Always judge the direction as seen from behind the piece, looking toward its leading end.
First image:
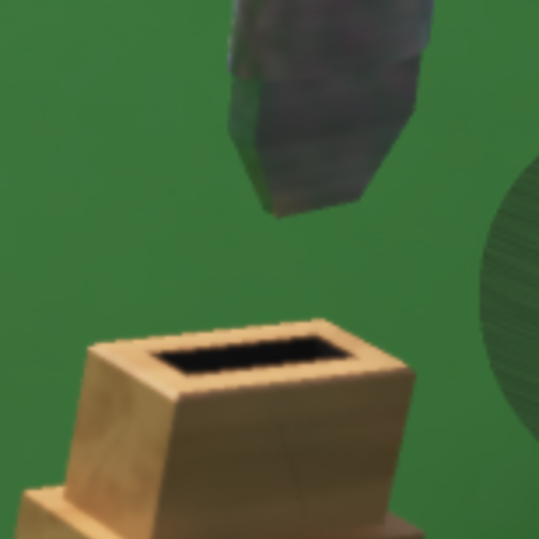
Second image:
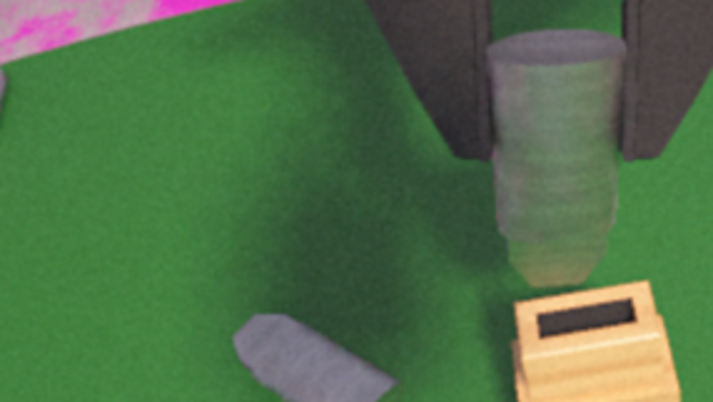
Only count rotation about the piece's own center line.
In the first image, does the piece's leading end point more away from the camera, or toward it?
Away
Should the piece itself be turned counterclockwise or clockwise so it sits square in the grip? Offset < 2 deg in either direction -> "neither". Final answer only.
Clockwise
